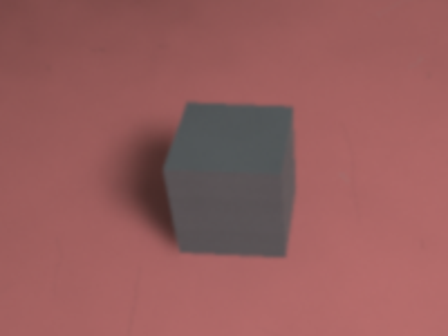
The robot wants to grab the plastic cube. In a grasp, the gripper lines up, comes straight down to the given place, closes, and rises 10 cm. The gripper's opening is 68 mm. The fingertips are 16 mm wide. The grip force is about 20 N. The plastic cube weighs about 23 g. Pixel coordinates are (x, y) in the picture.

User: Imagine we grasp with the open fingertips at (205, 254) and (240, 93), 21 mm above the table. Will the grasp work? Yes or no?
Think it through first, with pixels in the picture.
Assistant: Way in: clear.
The fingers overlap it by 9 mm from their tips.
Width at the pads: 29 mm
Once gripped, the pads press on it head-on.
Weight: about 23 g
Center of mass: (236, 179), 2 mm horizontally from the middle of where it's gripped
The pads can hold that.
Answer: Yes
